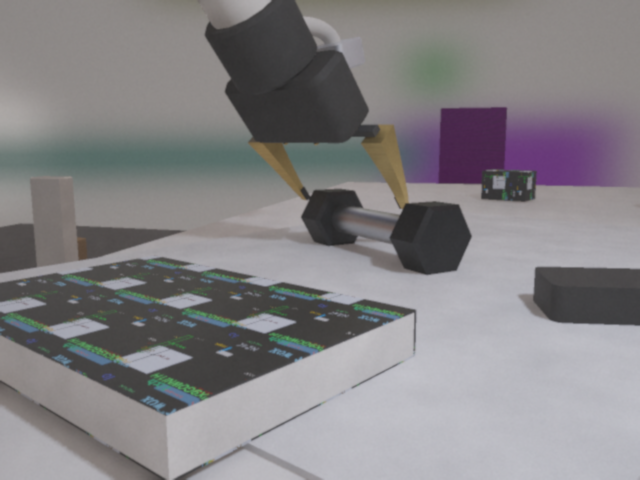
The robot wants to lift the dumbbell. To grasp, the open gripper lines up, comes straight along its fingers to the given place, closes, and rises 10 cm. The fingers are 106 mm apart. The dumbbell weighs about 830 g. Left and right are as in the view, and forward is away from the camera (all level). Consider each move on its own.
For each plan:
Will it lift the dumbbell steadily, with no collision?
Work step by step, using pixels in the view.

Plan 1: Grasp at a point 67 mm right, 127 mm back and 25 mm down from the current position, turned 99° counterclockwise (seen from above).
Open fingertips: [426, 270] and [479, 245]
Their height above the table: 10 mm
Way in: clear.
The fingers overlap it by 16 mm from their tips.
They meet a corner or a slope.
That's too steep for friction to hold.
Answer: No.

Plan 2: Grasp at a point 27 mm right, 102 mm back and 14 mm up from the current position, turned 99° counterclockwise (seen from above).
Open fingertips: [361, 205] and [424, 192]
Their height above the table: 49 mm
Way in: clear.
Between the pads: nothing. They close 9 mm to the side of it.
Answer: No.
